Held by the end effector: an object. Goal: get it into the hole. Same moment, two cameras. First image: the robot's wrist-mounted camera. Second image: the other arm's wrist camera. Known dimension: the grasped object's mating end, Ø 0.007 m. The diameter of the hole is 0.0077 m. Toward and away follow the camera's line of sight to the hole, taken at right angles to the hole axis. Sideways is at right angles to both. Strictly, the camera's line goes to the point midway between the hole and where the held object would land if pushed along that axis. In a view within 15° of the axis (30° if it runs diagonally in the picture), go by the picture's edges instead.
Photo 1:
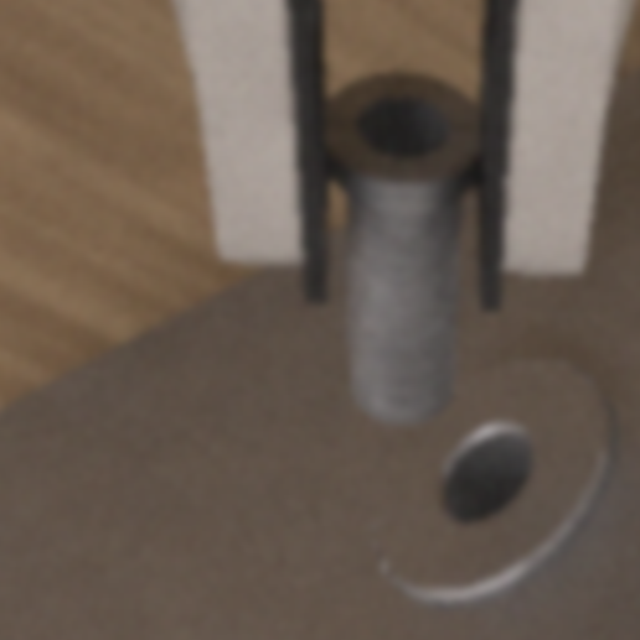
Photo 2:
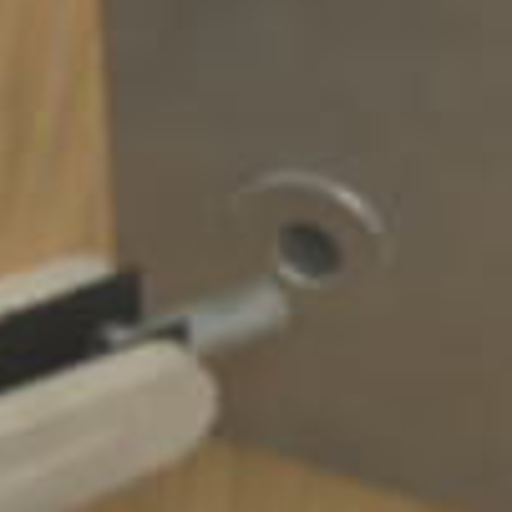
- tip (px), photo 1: (403, 385)
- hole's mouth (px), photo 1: (484, 473)
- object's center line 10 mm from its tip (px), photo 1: (403, 264)
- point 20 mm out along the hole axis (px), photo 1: (316, 284)
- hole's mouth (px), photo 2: (307, 254)
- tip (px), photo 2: (270, 305)
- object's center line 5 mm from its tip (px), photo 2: (231, 321)
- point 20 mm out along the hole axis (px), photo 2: (234, 361)
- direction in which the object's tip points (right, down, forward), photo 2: [0.86, -0.37, 0.35]
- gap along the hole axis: 10 mm
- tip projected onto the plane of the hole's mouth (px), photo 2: (307, 252)
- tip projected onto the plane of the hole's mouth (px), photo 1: (485, 476)

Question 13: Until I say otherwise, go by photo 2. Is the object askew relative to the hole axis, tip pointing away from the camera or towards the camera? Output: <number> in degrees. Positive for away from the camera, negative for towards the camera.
-16

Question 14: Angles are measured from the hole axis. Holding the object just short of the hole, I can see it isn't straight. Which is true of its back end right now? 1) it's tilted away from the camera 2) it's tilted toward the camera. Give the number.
1

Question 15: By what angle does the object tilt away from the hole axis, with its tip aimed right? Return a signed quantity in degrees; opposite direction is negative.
31

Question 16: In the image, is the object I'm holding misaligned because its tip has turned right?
Yes

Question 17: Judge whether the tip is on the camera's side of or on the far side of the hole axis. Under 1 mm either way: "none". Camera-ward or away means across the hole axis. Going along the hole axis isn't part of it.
none
